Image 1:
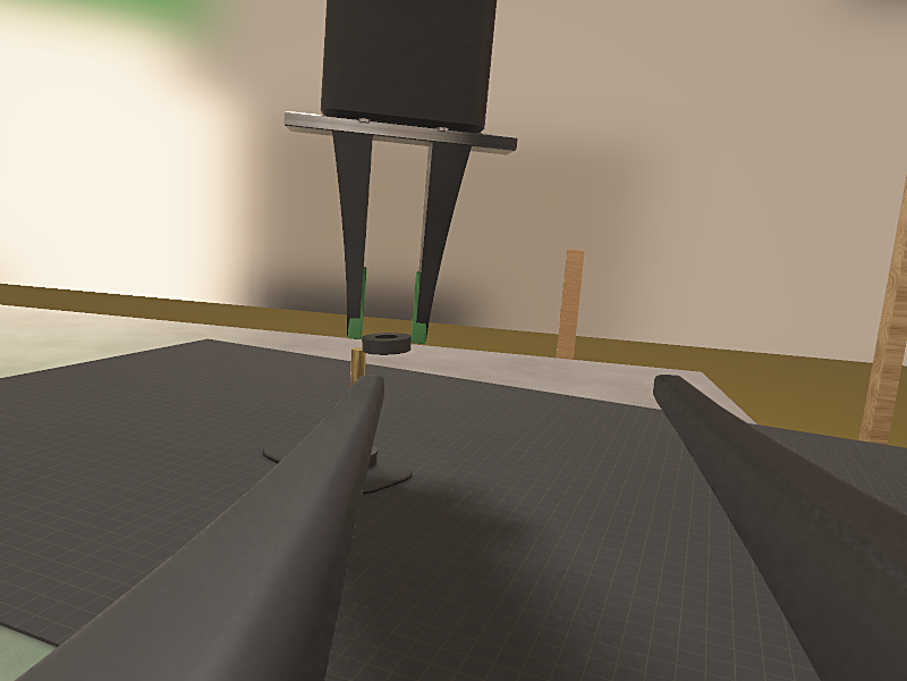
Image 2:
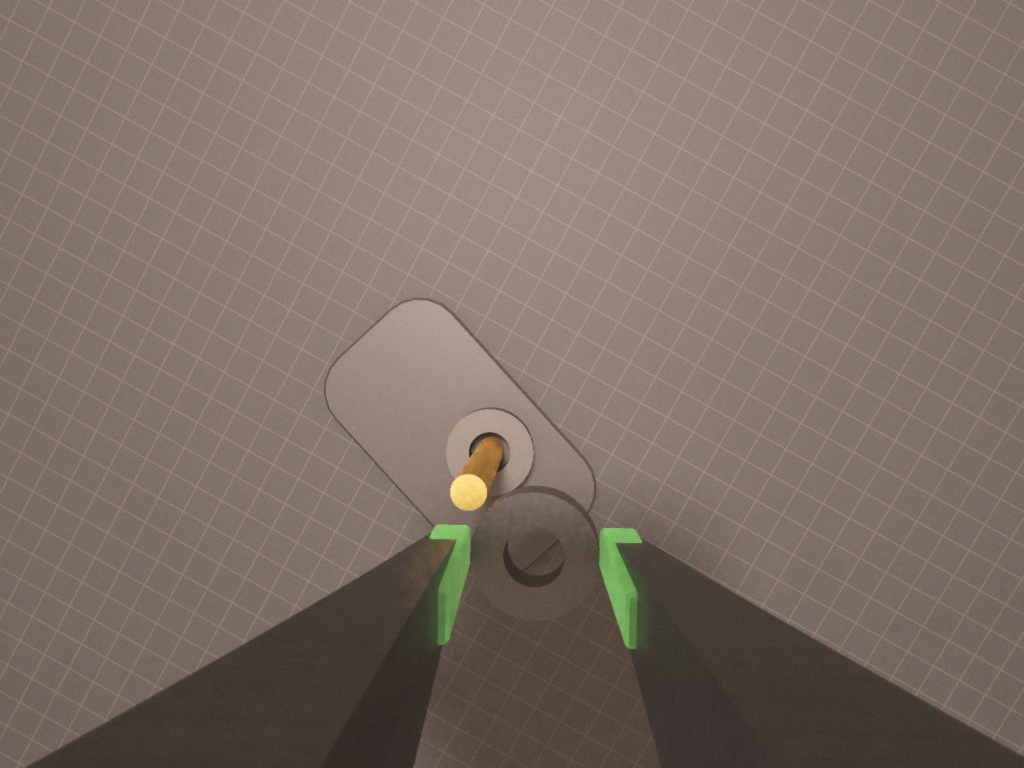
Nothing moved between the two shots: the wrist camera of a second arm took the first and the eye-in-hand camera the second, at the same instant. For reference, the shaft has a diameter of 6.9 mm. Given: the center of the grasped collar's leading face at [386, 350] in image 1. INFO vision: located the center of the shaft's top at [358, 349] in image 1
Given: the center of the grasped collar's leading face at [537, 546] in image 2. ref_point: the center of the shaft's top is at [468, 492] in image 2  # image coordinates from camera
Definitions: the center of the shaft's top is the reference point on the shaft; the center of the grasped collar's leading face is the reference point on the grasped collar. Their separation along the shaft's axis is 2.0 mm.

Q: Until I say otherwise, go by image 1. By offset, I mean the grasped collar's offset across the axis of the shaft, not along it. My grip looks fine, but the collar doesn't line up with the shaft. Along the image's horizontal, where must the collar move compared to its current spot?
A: To the left of it.
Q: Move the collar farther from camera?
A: Yes
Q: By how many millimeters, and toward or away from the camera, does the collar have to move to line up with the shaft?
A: 9.3 mm away from the camera.
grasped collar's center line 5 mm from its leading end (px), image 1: [386, 339]
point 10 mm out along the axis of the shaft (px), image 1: [359, 328]
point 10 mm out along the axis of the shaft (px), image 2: [462, 504]
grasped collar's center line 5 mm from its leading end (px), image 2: [534, 554]
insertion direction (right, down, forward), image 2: [0.03, -0.05, 1.00]
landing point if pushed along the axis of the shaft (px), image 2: [537, 543]
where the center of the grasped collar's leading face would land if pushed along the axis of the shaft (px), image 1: [386, 354]
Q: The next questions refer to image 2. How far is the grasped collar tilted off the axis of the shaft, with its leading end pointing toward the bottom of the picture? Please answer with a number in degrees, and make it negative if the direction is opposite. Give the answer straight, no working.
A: 0
